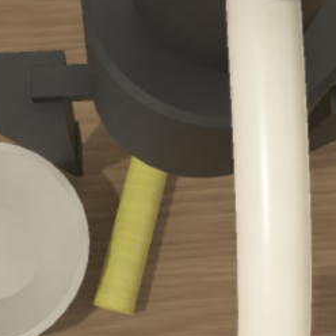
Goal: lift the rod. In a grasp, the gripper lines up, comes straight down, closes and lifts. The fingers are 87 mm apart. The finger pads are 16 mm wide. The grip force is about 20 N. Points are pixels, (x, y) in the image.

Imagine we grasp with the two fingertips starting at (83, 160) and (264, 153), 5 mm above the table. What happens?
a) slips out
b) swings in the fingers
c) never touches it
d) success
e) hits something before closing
d
